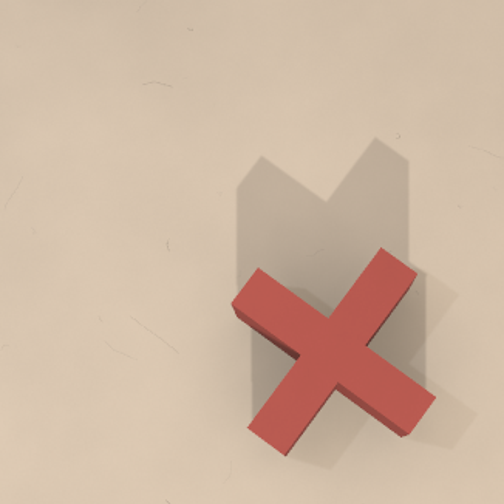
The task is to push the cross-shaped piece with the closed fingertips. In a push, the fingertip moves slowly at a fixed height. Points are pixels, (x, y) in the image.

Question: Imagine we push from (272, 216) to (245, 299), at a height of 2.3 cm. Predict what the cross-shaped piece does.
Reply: It slides, and turns counterclockwise by about 20° (seen from above).
